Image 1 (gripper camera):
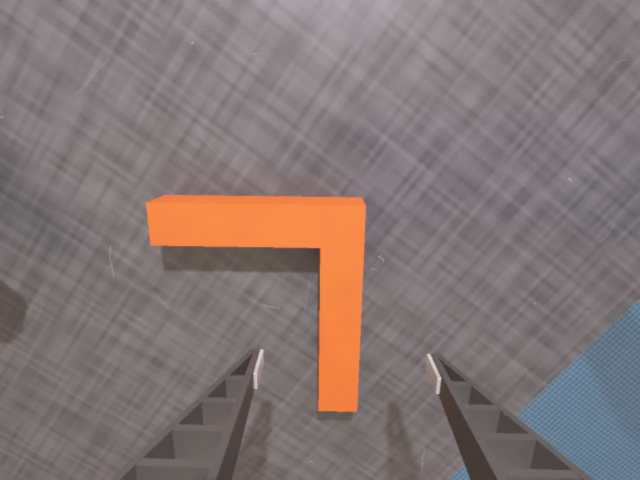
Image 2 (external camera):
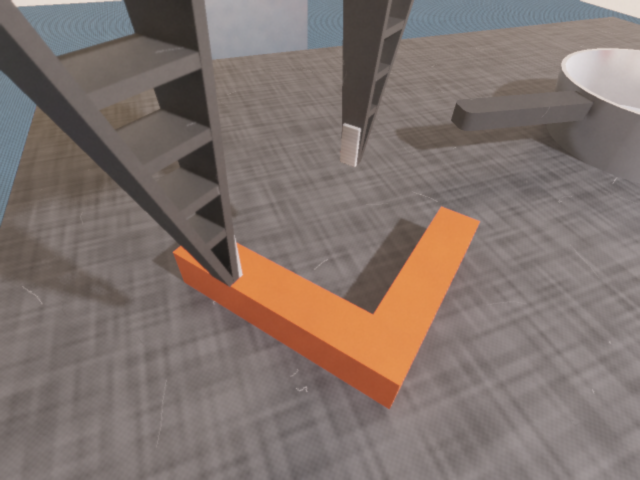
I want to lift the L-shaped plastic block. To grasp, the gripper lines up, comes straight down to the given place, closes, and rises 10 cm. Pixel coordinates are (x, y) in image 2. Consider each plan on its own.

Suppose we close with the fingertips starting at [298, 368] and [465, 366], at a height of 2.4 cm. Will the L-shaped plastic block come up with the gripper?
No

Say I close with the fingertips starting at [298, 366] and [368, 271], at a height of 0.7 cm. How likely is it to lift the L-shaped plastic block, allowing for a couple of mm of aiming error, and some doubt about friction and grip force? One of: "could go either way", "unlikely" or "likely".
likely

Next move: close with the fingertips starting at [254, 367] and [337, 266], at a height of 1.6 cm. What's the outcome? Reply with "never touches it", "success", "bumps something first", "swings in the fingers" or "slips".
success

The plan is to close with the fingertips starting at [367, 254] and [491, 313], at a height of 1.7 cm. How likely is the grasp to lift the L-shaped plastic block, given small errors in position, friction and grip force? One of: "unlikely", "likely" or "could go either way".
likely

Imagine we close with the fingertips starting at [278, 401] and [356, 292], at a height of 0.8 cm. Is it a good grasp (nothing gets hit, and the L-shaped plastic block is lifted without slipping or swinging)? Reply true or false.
true

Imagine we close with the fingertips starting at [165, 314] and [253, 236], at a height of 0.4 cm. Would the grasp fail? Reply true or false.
false

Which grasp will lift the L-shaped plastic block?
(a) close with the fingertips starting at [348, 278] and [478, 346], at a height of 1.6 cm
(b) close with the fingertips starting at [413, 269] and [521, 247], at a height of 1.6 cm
(a)
